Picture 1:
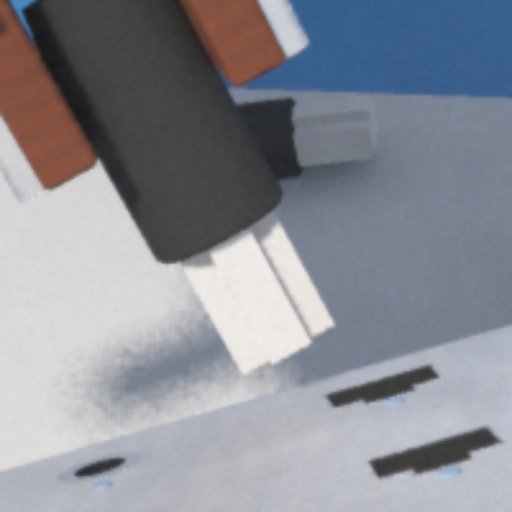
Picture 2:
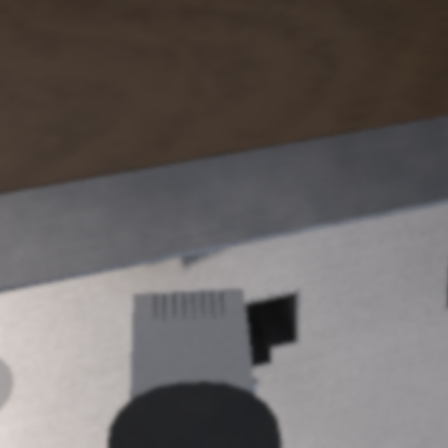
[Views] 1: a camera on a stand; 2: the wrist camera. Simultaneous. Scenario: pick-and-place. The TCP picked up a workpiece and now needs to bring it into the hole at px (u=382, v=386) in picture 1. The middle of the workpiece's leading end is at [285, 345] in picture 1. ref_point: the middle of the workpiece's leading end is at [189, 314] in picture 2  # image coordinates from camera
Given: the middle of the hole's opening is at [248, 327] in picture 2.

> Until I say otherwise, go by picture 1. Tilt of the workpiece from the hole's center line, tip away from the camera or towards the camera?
Away

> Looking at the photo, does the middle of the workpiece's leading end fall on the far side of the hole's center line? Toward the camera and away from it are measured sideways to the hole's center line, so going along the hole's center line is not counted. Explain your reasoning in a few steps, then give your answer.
Picture 1: tip at [285, 345], hole at [382, 386]
Picture 2: tip at [189, 314], hole at [248, 327]
Let g be the gap along the axis, d the offset away from picture 1's camera, and s the offset to the right in picture 1
s ≈ -9.2 mm
In picture 1 it looks 7.2 mm out along the axis: 0.97 g + 0.24 d = 7.2
In picture 2 it looks -3.8 mm out along the axis: 0.71 g - 0.64 d + 0.28 s = -3.8
Solving: g = 5.5 mm, d = 8.0 mm
Final answer: Yes

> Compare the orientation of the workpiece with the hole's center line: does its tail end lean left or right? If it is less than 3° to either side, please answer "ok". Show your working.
Tip at [285, 345]
30 mm back along its center line: [155, 109]
If it were straight, that would be at [214, 85]
The difference has a component of 63.3 px left
At about 9.23 px/mm, that's 63.3 / 9.23 = 6.9 mm
Its tail end leans asin(6.9 / 30) = 13° that way, so its tip points right
Final answer: Left
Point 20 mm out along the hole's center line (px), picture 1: [336, 211]
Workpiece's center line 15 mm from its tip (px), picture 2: [194, 438]
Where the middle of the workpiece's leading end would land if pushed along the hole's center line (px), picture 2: [176, 279]
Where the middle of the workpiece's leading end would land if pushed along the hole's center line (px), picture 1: [298, 391]

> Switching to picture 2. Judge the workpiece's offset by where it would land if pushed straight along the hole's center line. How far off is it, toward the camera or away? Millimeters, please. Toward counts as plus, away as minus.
+10.9 mm
